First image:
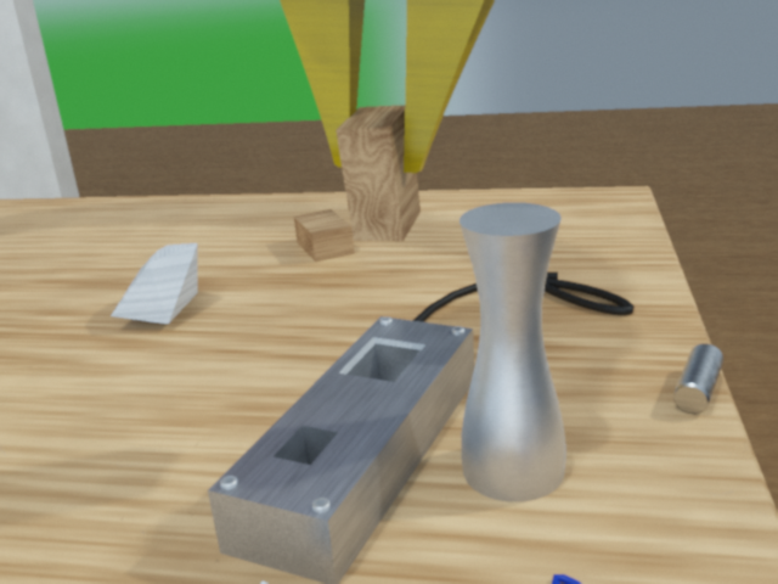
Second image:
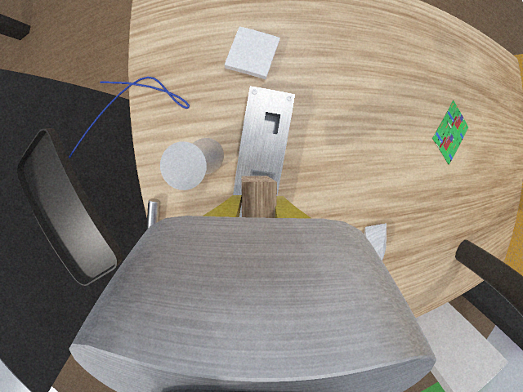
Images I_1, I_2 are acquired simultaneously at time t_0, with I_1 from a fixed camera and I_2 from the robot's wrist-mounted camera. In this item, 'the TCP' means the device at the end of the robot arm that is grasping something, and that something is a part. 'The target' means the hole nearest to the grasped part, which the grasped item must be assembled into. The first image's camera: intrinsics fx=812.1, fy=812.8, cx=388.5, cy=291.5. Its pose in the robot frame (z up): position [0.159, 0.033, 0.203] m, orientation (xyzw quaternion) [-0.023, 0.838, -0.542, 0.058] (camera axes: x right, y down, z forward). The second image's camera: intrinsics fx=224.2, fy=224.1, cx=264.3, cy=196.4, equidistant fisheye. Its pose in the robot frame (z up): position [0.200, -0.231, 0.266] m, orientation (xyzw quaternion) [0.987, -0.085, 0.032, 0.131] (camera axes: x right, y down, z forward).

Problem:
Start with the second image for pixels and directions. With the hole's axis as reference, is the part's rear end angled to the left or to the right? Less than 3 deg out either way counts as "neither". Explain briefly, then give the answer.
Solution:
Tip at (254, 194)
30 mm back along its center line: (257, 201)
If it were straight, that would be at (256, 205)
The difference has a component of 1.4 px to the right
At about 1.52 px/mm, that's 1.4 / 1.52 = 0.9 mm
Its rear end leans asin(0.9 / 30) = 2° that way, so its tip points to the left
Answer: neither
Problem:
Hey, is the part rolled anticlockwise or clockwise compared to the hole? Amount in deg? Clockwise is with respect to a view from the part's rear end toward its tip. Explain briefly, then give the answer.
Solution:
Across its tip, its midline runs from (241, 194) to (267, 193)
Matched to the hole, that would run from (241, 192) to (267, 195)
So it's rolled about 8° anticlockwise
Answer: anticlockwise, 8 deg
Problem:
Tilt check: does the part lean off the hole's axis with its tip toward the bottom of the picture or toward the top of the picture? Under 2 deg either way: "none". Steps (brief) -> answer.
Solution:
Tip at (254, 194)
30 mm back along its center line: (257, 201)
If it were straight, that would be at (256, 205)
The difference has a component of 3.6 px toward the top of the picture
At about 1.46 px/mm, that's 3.6 / 1.46 = 2.5 mm
Its rear end leans asin(2.5 / 30) = 5° that way, so its tip points toward the bottom of the picture
Answer: down
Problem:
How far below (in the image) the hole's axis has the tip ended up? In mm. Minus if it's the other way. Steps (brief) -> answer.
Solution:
Tip at (254, 194), hole at (260, 187)
Gap along the axis ≈ 66.5 mm
Pushed straight in, it lands at (251, 179)
Its miss has a component of 8.0 px toward the top of the picture
Scale that way ≈ 0.91 px/mm
Offset = 8.0 / 0.91 = 8.8 mm
Answer: -8.8
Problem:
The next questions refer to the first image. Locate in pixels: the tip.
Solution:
(388, 225)
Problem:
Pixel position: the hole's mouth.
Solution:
(383, 358)
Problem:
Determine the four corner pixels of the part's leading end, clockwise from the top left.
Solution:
(374, 211), (420, 211), (403, 241), (353, 241)
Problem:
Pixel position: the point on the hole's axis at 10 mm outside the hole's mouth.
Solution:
(381, 338)
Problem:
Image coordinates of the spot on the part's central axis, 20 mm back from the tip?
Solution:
(381, 179)
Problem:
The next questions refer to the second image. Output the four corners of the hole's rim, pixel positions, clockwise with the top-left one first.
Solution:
(252, 171), (273, 174), (268, 202), (248, 199)
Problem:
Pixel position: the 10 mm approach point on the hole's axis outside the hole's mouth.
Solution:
(261, 189)
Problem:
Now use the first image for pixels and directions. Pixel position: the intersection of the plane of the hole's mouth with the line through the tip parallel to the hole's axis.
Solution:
(399, 369)
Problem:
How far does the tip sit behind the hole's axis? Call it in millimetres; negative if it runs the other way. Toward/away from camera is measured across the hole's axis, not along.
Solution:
-11.3
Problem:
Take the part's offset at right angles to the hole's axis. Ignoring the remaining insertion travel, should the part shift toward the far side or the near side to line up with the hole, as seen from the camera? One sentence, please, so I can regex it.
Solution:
It should shift toward the far side.
